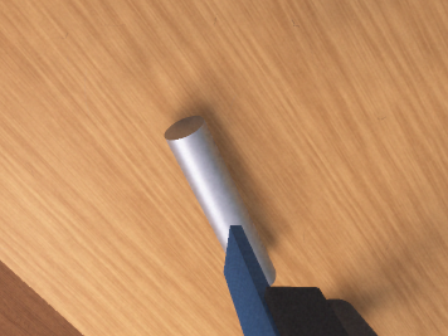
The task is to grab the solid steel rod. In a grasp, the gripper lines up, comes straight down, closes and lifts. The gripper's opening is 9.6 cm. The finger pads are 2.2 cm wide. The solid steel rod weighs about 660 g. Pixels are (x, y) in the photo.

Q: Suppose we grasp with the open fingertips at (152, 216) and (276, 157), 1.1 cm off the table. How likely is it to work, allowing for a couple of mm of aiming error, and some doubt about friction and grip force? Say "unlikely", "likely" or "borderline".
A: likely
